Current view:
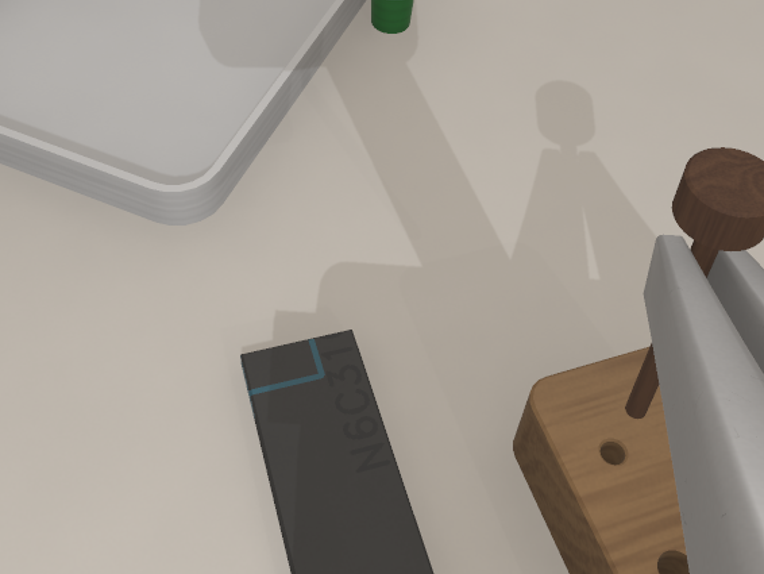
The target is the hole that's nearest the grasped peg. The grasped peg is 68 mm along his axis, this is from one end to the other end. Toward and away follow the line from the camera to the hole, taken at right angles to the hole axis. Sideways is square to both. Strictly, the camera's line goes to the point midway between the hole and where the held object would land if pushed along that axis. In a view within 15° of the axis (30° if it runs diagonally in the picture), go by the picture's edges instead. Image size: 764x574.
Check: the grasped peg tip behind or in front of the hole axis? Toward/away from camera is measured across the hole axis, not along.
behind

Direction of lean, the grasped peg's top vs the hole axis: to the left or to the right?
left

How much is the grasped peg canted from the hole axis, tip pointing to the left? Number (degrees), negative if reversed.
-2

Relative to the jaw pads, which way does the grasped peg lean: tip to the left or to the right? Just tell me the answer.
right

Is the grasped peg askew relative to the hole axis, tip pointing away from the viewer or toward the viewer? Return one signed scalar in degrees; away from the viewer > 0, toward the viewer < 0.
-1
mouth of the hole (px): (613,452)
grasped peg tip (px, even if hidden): (635,410)
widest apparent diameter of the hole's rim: 27 px
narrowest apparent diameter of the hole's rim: 22 px
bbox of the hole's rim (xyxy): [600, 440, 625, 463]
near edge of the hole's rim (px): (608,461)
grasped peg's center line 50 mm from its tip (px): (701,255)
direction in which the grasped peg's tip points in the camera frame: [-0.03, 0.70, 0.72]
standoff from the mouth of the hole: 12 mm
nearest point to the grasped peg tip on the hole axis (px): (627,425)
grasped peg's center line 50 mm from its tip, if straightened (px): (712,262)
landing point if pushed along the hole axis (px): (621,438)
